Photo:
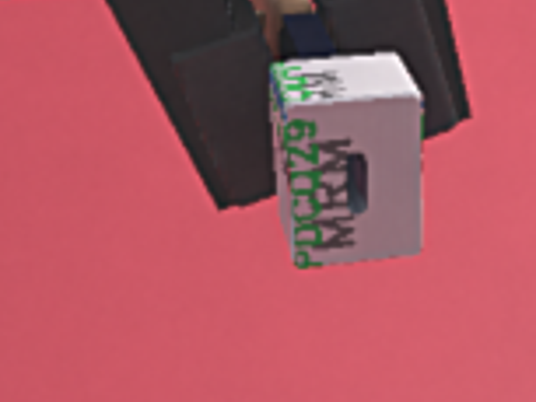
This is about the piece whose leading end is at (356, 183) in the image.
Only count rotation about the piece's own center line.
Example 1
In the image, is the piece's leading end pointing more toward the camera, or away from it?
Toward

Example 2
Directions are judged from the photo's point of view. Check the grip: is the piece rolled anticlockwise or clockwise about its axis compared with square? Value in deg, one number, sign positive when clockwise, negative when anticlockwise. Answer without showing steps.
16

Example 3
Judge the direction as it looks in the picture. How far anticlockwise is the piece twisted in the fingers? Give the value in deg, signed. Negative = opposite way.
-16

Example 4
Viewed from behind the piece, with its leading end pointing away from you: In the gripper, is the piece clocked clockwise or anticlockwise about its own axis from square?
Anticlockwise

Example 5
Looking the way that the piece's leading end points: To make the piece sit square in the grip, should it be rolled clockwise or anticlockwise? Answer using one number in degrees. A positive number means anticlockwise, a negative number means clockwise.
-16
